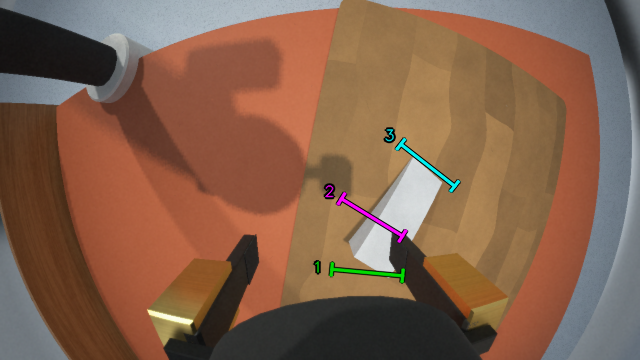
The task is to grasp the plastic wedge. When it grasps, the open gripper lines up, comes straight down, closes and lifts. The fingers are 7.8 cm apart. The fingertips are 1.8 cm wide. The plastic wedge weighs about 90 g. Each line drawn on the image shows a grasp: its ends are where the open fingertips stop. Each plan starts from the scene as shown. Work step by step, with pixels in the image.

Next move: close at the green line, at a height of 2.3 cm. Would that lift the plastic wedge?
Open fingertips: (331, 269) and (402, 275)
Way in: clear.
The fingers overlap it by 1.3 cm from their tips.
They meet a corner or a slope.
That's too steep for friction to hold.
Answer: No

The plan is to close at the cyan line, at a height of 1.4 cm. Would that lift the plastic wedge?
Open fingertips: (400, 144) and (454, 186)
Way in: clear.
Between the pads: nothing. They close 0.8 cm short of it.
Answer: No
